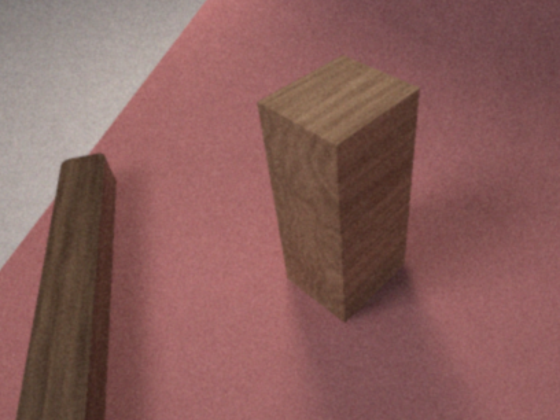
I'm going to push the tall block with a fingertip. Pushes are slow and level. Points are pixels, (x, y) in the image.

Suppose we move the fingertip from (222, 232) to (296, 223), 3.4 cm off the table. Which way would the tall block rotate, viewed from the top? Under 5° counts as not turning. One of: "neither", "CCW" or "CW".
neither
